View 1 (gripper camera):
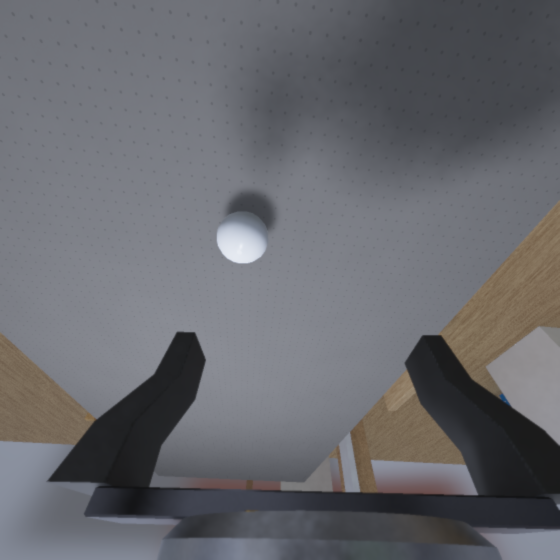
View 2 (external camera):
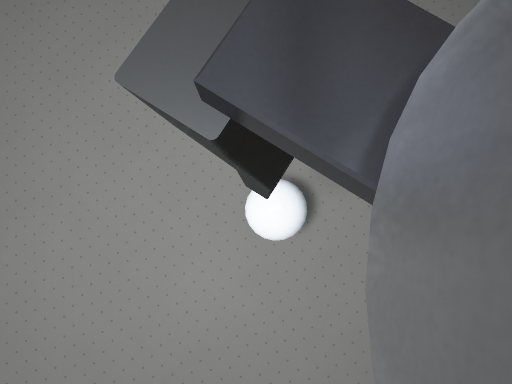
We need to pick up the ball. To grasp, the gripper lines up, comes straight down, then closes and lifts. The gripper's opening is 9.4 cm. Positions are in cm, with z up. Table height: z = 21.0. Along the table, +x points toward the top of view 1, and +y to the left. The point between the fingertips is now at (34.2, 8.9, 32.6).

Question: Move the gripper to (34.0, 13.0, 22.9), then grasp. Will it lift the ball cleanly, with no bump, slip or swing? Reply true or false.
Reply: true

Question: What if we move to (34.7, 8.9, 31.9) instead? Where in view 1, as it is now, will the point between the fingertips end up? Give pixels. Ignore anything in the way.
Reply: (305, 329)

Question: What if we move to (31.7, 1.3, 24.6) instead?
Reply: (397, 276)

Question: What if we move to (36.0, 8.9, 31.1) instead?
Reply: (306, 296)

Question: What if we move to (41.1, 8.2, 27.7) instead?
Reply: (326, 149)
